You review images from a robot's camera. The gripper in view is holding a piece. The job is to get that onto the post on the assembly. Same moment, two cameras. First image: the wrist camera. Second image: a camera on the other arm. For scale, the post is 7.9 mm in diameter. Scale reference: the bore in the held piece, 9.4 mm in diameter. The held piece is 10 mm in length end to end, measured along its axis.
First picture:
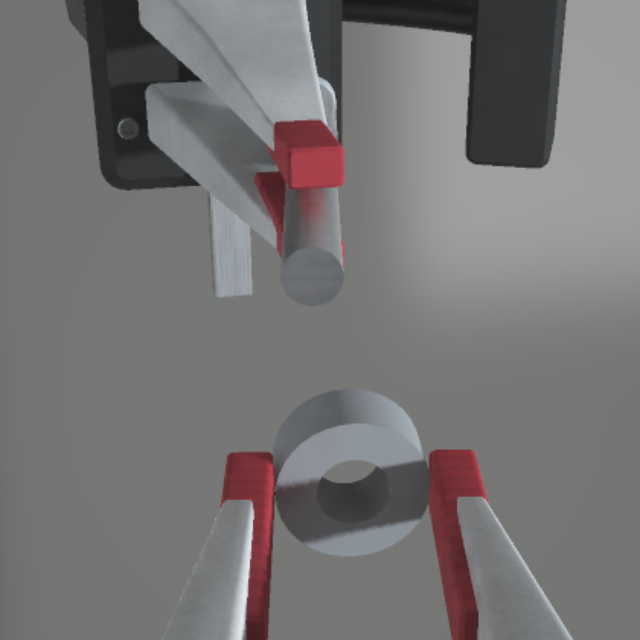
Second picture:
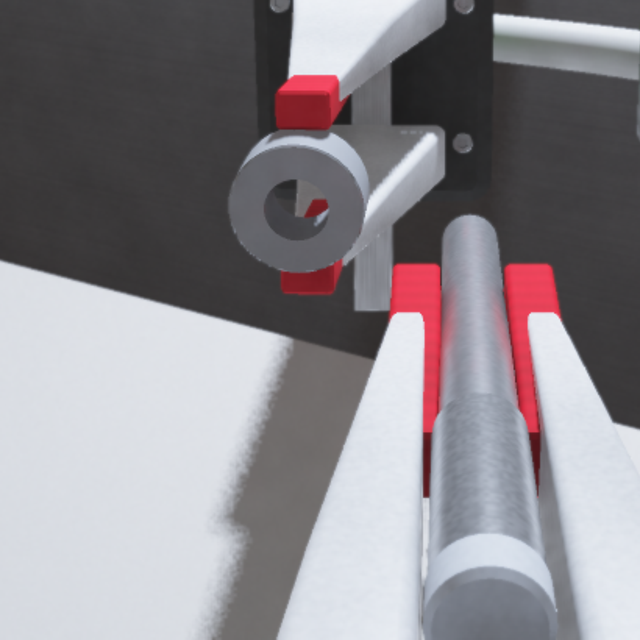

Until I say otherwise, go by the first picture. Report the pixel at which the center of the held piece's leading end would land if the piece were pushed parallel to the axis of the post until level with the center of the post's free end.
(345, 450)

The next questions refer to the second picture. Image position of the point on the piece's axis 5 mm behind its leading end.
(300, 198)

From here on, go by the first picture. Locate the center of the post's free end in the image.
(312, 277)

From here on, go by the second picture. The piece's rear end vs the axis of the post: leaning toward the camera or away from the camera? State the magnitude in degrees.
Toward, 4 degrees

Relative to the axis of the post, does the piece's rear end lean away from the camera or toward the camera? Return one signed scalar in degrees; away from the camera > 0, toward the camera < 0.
-4

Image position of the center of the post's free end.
(469, 241)

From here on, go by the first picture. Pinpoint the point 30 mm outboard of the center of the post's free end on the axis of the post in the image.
(312, 390)

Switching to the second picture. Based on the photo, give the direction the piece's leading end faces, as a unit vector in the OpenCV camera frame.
[-0.02, 0.31, -0.95]

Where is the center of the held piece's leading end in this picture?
(296, 210)

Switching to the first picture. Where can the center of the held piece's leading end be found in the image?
(346, 453)

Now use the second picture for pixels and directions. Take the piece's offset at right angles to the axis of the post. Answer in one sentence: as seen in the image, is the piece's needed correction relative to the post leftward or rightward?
Its needed correction is rightward.

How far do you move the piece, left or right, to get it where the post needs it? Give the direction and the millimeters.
25 mm right

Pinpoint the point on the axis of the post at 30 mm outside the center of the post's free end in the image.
(466, 187)

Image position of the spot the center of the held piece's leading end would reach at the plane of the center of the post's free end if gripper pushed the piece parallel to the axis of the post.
(295, 212)

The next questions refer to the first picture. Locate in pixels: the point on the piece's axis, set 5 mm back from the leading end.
(349, 472)

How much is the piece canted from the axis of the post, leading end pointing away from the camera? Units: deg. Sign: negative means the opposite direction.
0
